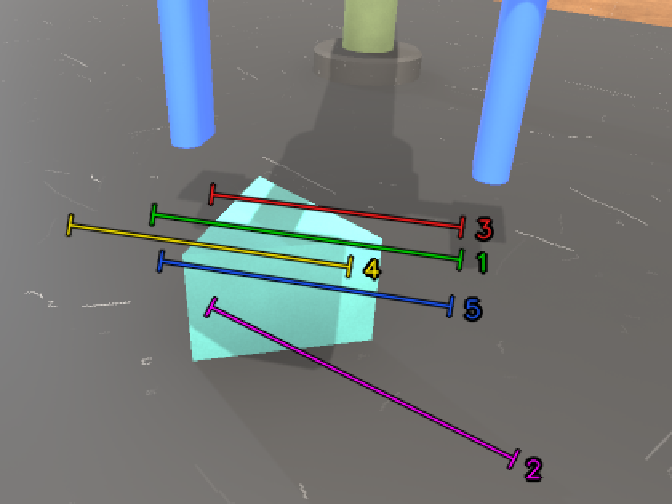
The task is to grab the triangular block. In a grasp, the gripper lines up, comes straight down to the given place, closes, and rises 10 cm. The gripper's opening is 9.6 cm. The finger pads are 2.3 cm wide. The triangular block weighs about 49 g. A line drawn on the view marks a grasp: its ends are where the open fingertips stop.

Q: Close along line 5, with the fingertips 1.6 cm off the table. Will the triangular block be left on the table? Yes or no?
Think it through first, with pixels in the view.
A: Open fingertips: [160, 261] and [450, 306]
Way in: clear.
The fingers overlap it by 2.1 cm from their tips.
Width at the pads: 4.9 cm
Once gripped, the pads press on it head-on.
Weight: about 49 g
Center of mass: [275, 271], 0.7 cm horizontally from the middle of where it's gripped
The pads can hold that.
Answer: No
